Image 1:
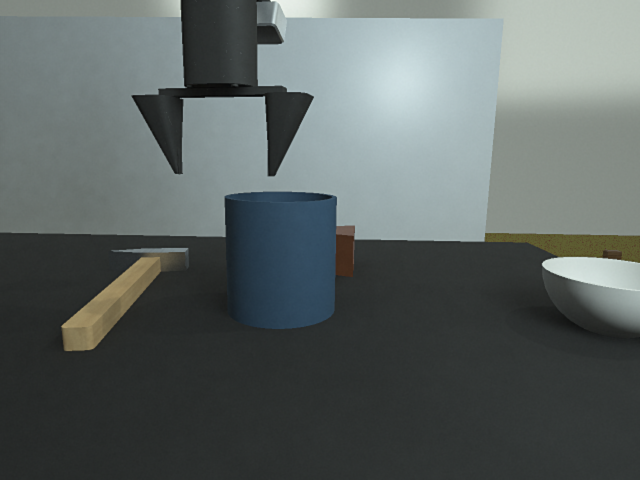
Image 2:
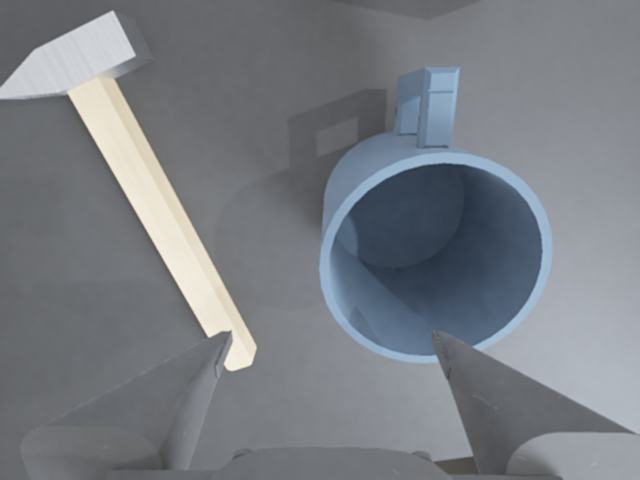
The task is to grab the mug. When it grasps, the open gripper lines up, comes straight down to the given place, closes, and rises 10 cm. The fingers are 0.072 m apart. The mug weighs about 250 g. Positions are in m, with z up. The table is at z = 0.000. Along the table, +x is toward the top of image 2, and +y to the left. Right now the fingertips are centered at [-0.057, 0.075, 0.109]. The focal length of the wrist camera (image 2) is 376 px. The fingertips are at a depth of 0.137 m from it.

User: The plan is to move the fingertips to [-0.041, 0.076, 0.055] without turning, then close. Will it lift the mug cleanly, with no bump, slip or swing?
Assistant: Yes.
